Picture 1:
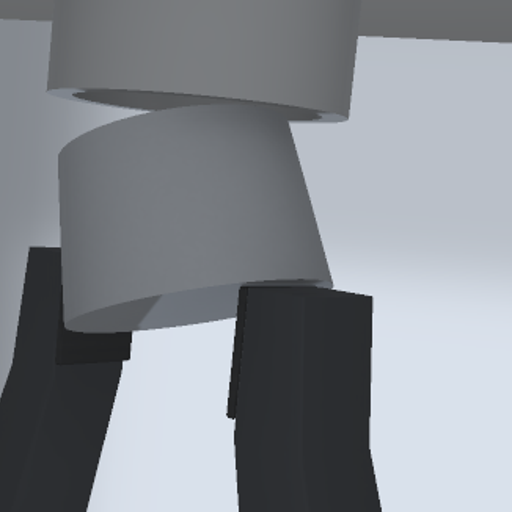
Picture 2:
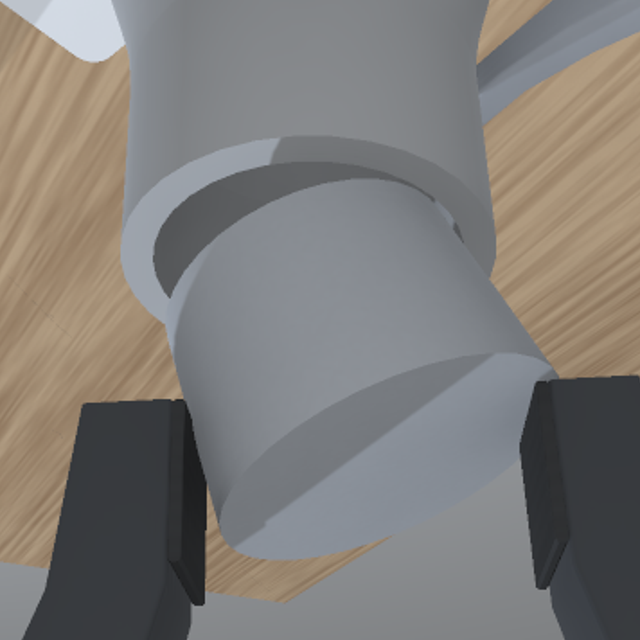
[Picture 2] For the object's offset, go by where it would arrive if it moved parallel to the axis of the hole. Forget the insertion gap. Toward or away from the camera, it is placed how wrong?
Too much toward the camera
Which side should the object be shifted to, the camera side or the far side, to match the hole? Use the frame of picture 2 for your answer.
The far side, 4 mm.
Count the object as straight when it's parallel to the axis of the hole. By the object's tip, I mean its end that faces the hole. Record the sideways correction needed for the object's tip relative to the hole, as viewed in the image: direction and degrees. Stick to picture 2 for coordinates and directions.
Right, 20°
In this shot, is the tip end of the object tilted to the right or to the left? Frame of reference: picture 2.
It's tilted to the left.
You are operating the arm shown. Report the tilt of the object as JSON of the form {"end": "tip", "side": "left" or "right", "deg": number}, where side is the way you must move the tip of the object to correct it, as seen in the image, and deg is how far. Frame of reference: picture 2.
{"end": "tip", "side": "right", "deg": 20}
